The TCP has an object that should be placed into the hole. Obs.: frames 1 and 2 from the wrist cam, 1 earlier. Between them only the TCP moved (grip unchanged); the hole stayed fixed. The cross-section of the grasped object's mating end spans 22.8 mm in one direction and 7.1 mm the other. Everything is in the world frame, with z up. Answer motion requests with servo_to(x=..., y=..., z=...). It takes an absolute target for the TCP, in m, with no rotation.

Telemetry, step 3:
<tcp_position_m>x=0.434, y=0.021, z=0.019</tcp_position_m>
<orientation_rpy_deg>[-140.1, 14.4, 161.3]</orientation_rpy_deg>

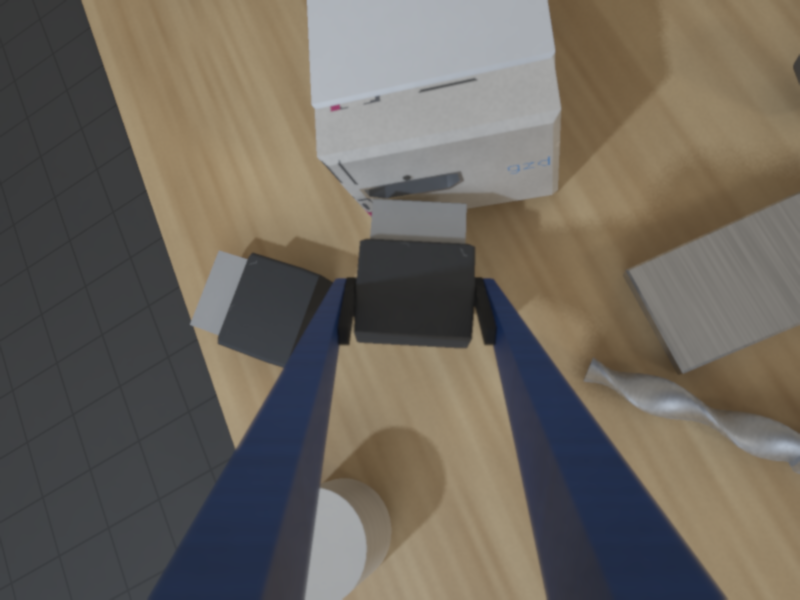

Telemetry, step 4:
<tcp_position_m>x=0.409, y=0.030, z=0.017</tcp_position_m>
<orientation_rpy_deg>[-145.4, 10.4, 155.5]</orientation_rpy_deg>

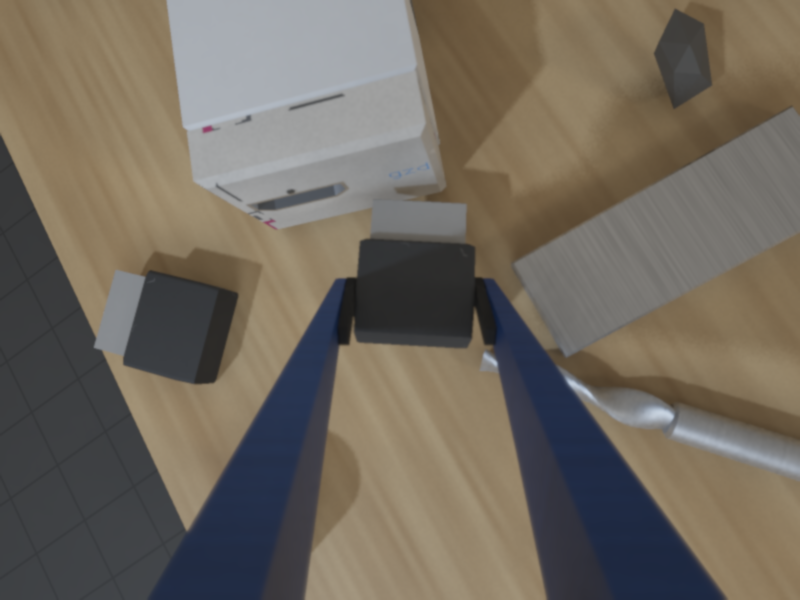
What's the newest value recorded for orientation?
[-145.4, 10.4, 155.5]
